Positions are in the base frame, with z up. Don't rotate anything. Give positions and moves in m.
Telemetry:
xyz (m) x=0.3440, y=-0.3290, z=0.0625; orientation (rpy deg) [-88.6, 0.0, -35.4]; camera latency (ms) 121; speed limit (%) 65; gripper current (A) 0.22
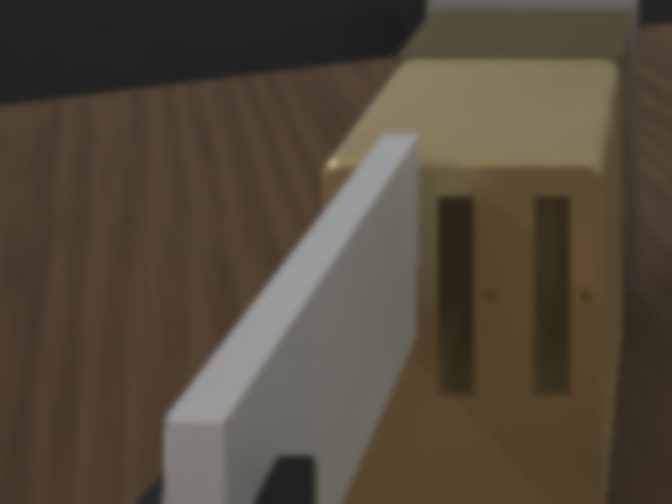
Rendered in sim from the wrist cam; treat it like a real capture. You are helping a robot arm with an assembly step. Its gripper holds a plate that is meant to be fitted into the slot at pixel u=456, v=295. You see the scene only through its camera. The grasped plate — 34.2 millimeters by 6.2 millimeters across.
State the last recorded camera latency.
121 ms
